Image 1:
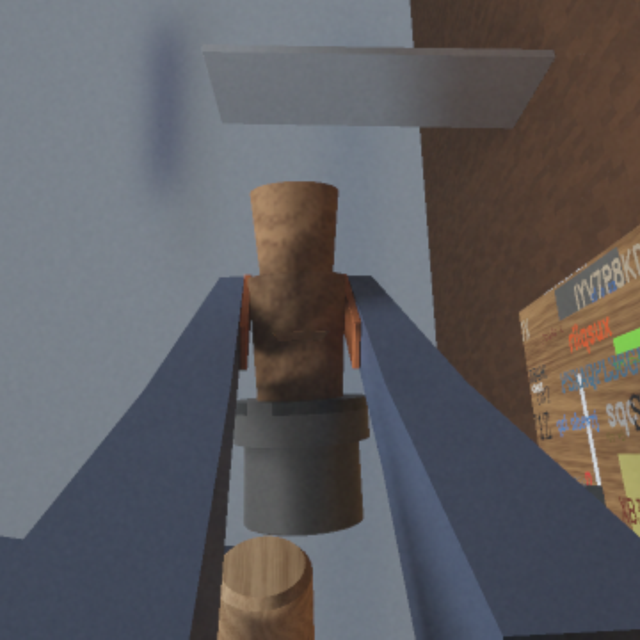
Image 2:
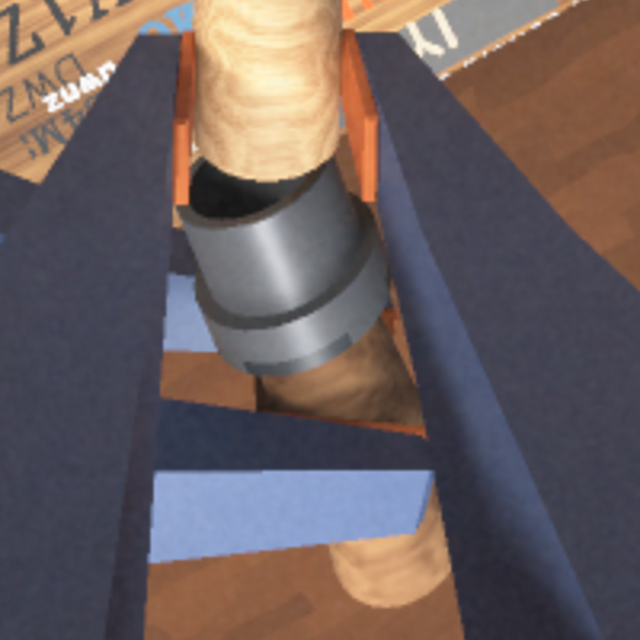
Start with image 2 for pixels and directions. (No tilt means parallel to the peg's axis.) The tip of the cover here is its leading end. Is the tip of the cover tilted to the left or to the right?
The tip is tilted to the left.
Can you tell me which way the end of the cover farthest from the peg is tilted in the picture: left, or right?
Right
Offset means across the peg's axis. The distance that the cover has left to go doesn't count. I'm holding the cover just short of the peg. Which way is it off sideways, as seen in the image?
Left.
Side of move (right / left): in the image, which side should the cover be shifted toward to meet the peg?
Right
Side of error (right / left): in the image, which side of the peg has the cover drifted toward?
Left
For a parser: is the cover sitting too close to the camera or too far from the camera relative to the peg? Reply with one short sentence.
It is too far from the camera.
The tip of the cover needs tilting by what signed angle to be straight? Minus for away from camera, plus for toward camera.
-2°
